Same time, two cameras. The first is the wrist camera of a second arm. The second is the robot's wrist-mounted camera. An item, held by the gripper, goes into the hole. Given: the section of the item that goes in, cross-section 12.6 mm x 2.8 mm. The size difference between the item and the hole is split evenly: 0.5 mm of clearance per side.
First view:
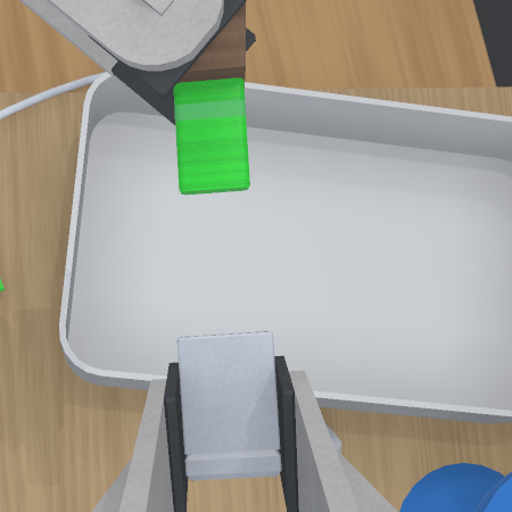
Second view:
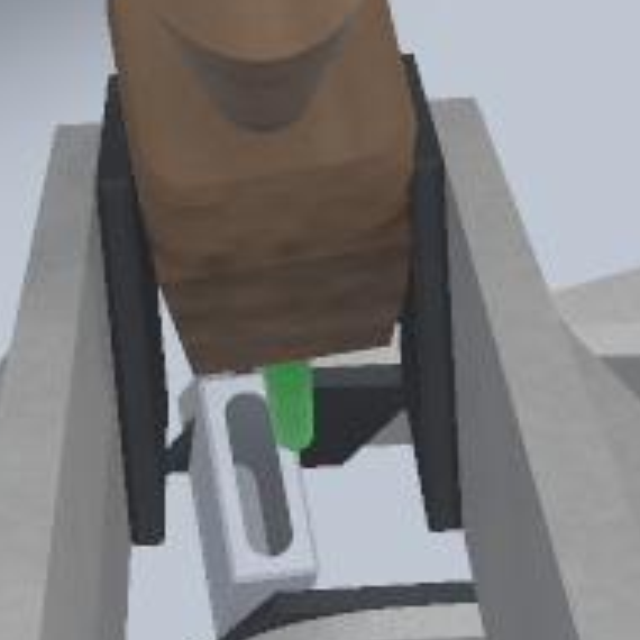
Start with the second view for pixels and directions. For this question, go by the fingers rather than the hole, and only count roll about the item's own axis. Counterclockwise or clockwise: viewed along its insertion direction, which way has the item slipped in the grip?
It has slipped counterclockwise in the grip.

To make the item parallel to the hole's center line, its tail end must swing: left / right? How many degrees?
right, 5 degrees

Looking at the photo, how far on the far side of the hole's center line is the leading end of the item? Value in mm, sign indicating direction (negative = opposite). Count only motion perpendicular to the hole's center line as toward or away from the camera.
-0.1

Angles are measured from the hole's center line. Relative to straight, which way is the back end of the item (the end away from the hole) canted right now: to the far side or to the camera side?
Camera side
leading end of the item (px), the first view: (214, 191)
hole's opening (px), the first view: (224, 334)
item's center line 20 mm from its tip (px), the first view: (208, 80)
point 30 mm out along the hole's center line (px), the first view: (213, 165)
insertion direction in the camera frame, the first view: [0.07, 1.00, 0.03]
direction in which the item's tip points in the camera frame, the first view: [0.05, 1.00, -0.06]
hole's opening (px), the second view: (258, 472)
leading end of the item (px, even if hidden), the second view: (280, 366)
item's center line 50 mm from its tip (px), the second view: (255, 43)
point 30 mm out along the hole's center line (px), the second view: (284, 342)
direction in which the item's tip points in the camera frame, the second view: [0.14, 0.46, 0.88]
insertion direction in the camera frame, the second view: [0.05, 0.47, 0.88]
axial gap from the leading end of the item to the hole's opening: 25.5 mm
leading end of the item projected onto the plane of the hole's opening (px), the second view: (258, 474)
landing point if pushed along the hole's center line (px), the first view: (223, 334)
